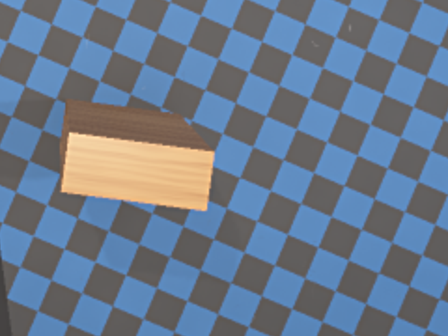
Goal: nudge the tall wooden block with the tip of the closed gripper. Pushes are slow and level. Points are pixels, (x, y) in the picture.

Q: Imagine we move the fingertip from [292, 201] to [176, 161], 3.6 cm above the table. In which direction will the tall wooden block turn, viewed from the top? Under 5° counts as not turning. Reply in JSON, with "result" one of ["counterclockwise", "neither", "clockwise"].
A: {"result": "neither"}
